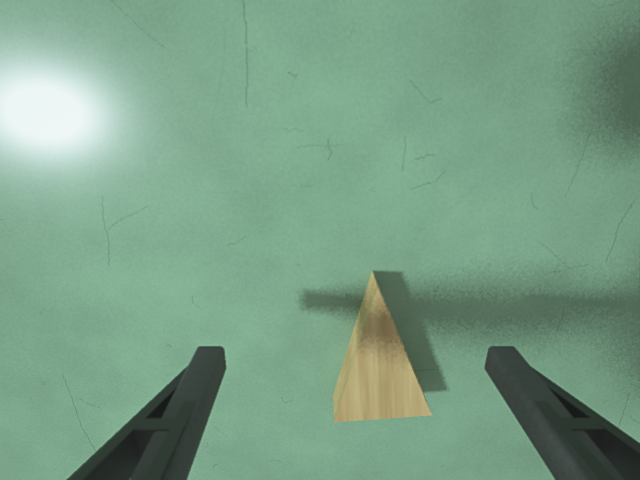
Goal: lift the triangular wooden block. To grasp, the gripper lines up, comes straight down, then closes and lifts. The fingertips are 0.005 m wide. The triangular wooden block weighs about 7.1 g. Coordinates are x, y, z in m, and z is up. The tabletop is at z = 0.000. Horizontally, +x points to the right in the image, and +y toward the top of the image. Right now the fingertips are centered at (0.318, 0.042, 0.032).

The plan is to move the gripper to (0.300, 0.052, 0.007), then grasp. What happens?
A finger catches its edge, and pushes it aside.

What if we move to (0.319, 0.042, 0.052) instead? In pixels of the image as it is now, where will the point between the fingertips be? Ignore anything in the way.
(372, 419)

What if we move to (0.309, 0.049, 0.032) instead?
(325, 333)

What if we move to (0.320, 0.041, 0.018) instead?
(360, 329)
